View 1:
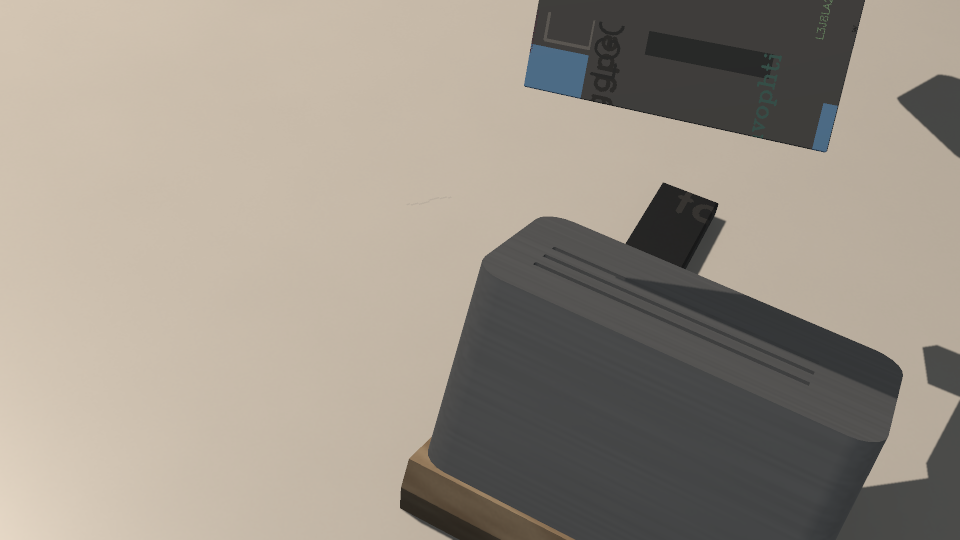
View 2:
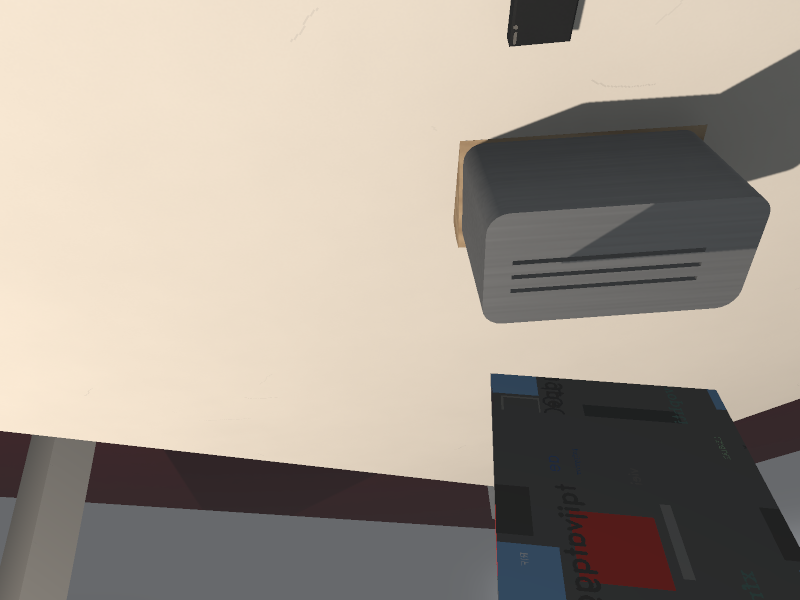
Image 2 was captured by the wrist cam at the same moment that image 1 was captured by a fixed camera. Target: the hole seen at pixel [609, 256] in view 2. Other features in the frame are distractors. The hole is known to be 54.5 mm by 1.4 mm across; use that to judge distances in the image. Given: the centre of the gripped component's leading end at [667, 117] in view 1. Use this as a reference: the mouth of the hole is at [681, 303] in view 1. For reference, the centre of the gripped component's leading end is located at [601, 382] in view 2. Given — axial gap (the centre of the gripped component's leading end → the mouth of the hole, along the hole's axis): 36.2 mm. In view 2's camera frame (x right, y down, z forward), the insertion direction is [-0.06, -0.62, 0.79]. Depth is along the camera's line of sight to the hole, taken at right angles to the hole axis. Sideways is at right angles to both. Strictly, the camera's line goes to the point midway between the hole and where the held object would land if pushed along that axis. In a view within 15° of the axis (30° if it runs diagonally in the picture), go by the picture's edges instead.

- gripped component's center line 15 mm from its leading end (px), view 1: [686, 29]
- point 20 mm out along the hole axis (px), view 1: [716, 209]
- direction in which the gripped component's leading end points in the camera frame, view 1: [-0.16, 0.95, 0.26]
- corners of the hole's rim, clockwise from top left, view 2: [516, 260], [703, 247], [701, 251], [515, 265]
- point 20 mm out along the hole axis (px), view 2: [634, 300]
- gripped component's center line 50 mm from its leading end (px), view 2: [650, 558]
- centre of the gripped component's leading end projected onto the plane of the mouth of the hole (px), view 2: [562, 292]
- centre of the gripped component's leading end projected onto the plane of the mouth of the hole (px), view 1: [604, 299]
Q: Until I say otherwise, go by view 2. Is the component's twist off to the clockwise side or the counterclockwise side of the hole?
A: clockwise
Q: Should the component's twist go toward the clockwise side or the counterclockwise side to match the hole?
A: counterclockwise
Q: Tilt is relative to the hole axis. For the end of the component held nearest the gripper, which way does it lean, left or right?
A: left
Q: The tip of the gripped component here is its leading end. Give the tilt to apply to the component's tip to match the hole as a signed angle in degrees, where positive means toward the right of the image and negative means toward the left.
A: -4°
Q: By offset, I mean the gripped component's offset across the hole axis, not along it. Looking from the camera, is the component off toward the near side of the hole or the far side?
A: Far side
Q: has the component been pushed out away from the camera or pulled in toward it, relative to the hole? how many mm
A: pushed out away from the camera, 4.9 mm
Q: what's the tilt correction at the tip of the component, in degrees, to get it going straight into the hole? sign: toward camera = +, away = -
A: +11°
